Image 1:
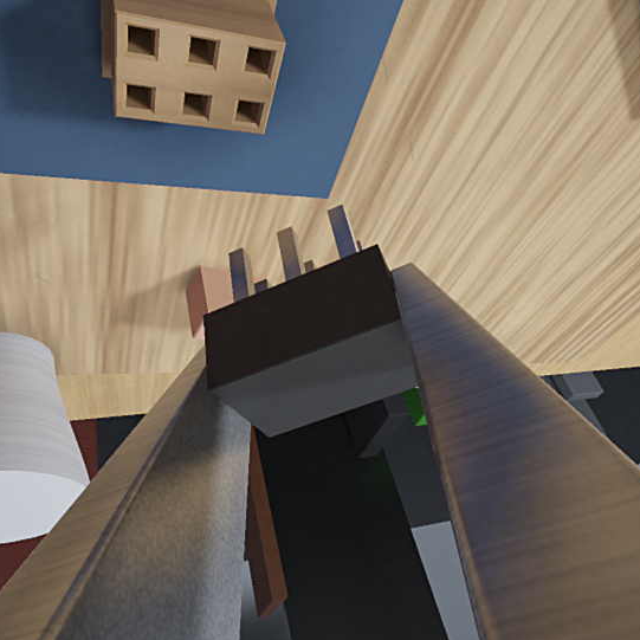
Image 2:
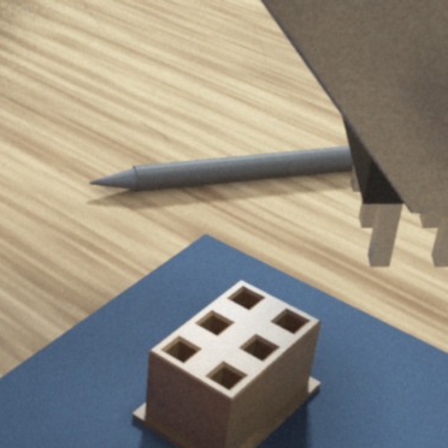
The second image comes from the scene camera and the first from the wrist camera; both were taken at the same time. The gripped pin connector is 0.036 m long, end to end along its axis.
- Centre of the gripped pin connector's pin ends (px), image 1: (298,251)
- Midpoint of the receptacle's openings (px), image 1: (198,81)
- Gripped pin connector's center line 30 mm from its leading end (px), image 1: (320,358)
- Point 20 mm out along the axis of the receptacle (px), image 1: (211,136)
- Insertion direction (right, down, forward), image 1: [-0.24, -0.80, 0.54]
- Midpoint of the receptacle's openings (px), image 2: (236,335)
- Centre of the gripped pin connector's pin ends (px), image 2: (399,222)
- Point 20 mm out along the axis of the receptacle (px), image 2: (246,263)
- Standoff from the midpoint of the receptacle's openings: 29 mm
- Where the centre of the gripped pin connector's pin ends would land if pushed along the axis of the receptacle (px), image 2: (371,330)
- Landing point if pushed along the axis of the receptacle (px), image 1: (272,171)

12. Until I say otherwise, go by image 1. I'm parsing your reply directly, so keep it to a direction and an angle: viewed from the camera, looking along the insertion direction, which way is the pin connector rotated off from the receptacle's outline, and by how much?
counterclockwise 39°

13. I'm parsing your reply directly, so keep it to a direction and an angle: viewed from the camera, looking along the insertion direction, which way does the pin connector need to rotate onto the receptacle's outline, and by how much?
clockwise 39°

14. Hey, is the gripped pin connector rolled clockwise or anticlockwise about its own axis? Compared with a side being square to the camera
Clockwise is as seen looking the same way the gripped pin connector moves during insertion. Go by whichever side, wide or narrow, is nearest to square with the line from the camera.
Anticlockwise

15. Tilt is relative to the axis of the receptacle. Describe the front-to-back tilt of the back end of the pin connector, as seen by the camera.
Leaning toward the camera

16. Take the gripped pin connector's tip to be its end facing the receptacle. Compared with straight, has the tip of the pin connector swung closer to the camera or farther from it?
farther

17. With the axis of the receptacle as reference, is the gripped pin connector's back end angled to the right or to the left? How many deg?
Left, 4 degrees

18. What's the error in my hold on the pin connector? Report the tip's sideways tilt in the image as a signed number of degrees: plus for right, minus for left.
4°

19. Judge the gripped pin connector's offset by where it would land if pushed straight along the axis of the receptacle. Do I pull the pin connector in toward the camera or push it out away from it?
Pull it in toward the camera, 28 mm.

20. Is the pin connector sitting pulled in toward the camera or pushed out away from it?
Pushed out away from the camera, 28 mm.

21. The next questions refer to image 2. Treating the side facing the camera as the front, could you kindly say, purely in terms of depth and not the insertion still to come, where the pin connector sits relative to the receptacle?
Behind it
